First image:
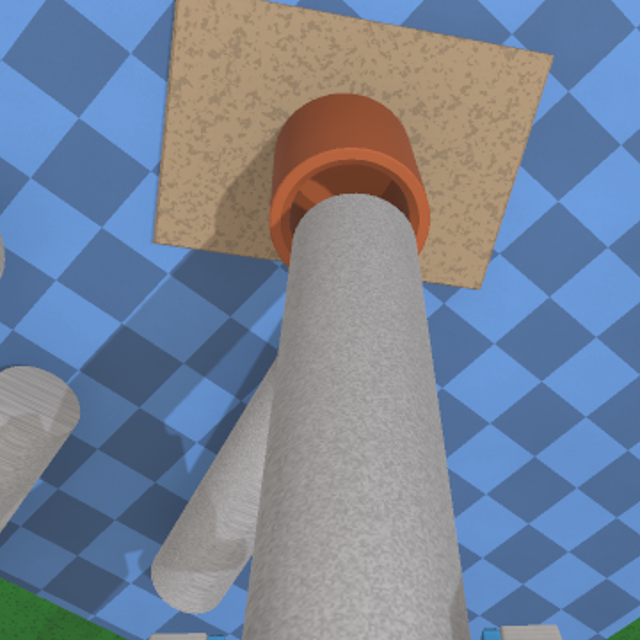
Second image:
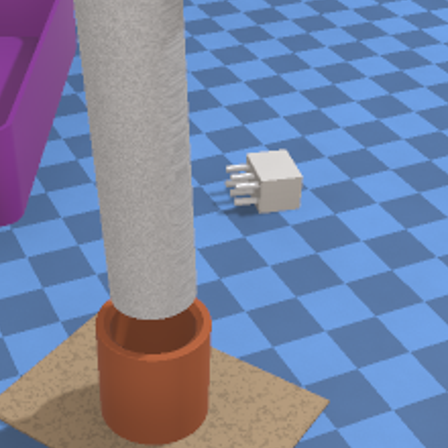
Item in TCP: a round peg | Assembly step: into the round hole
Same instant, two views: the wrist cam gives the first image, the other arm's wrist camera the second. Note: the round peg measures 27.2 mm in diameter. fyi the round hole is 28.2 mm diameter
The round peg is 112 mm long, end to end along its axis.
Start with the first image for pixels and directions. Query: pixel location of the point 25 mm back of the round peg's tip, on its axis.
(354, 314)

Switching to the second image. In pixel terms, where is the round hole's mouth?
(153, 320)

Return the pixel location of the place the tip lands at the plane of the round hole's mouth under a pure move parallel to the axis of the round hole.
(154, 321)

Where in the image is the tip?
(153, 291)

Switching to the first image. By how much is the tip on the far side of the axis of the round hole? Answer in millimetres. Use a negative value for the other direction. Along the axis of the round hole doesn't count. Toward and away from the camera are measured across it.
0.1

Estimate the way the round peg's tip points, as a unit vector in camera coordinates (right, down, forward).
[0.00, -0.50, 0.87]

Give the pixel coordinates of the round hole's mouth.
(350, 223)

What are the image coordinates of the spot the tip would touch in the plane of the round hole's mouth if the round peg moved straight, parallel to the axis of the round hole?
(351, 224)

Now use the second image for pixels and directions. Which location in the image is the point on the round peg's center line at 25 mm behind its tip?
(148, 225)

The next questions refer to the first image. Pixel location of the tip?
(354, 249)

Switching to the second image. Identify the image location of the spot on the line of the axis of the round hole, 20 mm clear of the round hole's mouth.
(152, 271)

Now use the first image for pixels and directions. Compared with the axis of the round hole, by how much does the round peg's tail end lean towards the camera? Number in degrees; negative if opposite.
-1

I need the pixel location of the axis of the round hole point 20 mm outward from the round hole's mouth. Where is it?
(355, 267)

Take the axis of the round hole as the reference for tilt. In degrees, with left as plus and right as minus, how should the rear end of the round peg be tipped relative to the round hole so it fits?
-3°

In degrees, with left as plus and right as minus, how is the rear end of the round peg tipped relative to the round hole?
+3°

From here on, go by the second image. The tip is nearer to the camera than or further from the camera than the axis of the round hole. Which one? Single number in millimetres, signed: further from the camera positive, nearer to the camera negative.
-0.2
